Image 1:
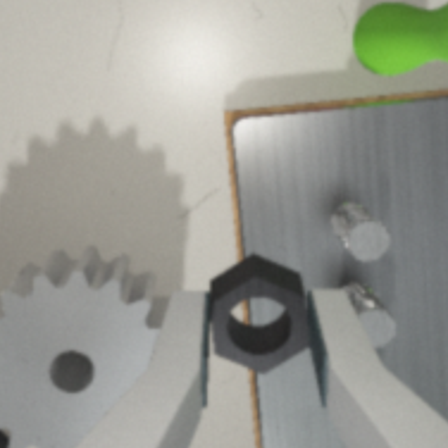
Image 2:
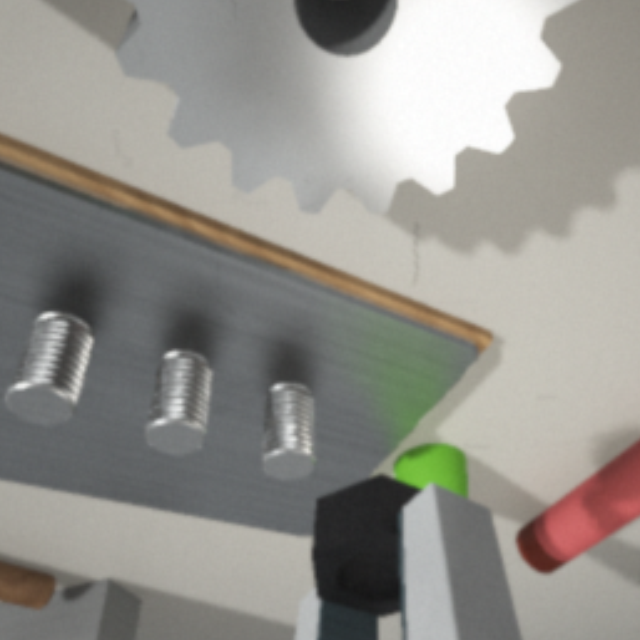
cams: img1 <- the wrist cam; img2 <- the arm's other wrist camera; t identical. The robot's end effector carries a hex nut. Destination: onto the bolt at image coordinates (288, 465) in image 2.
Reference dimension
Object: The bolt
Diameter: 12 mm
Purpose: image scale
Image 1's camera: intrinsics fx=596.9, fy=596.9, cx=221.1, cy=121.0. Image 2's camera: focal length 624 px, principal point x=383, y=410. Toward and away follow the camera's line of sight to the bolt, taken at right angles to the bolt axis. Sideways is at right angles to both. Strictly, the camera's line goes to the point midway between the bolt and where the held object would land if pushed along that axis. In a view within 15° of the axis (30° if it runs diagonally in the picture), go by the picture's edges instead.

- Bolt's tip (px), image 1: x=369, y=241
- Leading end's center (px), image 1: x=256, y=299
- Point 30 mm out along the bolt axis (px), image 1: x=408, y=282
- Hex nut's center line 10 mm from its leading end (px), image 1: x=259, y=326
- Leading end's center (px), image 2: x=381, y=519
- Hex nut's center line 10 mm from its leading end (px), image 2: x=381, y=576
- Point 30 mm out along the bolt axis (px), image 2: x=288, y=595
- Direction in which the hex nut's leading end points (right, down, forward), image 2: [0.00, -0.68, 0.74]
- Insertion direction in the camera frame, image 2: [-0.09, -0.76, 0.64]
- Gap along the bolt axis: 32 mm
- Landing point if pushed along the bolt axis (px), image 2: x=366, y=370
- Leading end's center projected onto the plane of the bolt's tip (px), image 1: x=244, y=251
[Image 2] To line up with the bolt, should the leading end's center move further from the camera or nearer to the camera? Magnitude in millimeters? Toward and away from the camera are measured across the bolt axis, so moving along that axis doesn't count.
30 mm further
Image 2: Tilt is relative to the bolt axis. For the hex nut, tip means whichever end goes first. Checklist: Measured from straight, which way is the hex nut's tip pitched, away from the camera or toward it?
The tip is pitched 7° away from the camera.
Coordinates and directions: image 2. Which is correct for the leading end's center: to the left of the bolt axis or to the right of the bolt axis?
Right
